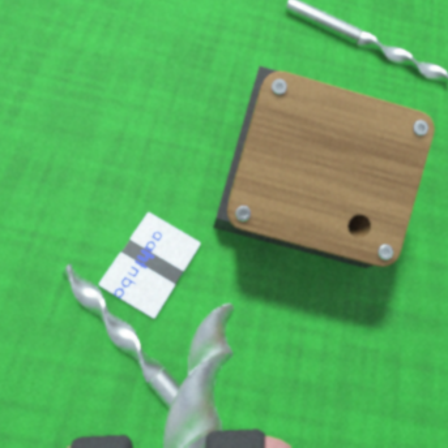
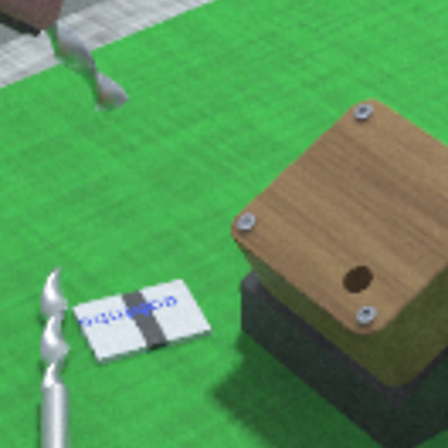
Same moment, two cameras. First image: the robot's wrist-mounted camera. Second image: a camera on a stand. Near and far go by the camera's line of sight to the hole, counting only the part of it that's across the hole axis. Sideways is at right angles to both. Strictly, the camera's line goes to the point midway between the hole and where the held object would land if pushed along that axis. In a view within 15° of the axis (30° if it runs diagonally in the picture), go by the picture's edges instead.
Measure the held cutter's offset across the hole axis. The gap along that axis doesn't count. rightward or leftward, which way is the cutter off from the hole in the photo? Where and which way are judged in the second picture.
leftward

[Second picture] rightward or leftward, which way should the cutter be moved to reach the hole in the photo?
rightward

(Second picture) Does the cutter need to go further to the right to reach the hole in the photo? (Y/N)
Y

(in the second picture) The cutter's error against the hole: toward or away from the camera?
Away

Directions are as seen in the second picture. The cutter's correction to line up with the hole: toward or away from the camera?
Toward

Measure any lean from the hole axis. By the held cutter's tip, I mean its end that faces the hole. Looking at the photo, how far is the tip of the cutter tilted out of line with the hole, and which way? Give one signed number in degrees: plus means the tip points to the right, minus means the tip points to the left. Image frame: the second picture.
4.4°

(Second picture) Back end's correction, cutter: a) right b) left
a

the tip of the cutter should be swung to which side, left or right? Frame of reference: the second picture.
left
